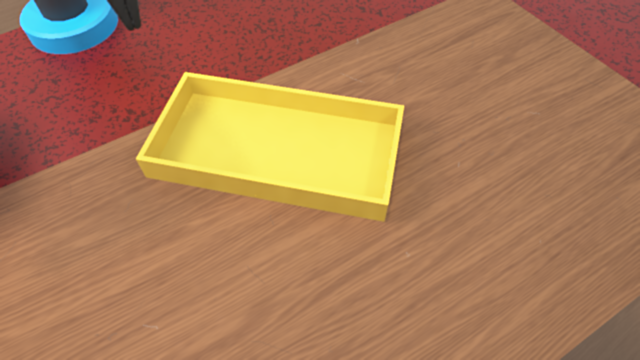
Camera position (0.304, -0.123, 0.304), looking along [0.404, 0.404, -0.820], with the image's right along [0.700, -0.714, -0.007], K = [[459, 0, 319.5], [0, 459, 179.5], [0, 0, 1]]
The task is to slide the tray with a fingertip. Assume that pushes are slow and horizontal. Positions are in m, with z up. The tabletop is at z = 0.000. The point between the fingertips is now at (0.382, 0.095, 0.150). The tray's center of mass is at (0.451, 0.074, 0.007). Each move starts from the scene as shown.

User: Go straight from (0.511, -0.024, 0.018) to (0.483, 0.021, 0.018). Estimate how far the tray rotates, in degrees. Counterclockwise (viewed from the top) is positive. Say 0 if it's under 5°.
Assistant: 0

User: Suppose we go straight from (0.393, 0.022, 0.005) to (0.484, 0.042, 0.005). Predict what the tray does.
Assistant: It slides, and turns counterclockwise by about 35° (seen from above).

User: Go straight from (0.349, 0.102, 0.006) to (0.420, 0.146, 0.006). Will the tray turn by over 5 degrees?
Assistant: Yes.

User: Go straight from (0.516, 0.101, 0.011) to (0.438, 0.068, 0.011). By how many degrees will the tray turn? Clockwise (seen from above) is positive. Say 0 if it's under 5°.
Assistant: 0

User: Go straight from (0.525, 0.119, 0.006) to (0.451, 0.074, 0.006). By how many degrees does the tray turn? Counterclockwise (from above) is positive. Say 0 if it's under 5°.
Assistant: 0

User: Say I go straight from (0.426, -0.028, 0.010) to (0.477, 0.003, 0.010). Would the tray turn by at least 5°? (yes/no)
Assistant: yes

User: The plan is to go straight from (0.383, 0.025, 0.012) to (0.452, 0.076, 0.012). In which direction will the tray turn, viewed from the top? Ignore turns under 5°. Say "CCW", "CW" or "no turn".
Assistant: no turn

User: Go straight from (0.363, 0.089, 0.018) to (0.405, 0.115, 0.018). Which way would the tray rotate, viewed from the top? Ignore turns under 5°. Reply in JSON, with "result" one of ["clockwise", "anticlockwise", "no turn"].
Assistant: {"result": "clockwise"}

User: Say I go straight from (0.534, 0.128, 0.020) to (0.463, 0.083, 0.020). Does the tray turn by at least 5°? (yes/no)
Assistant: no

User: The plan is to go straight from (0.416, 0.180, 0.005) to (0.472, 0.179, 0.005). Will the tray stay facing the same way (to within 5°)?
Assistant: No.

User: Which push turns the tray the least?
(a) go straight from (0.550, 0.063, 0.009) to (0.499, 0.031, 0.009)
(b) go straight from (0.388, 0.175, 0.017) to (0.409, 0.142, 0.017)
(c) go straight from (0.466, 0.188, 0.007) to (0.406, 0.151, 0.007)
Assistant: (b)
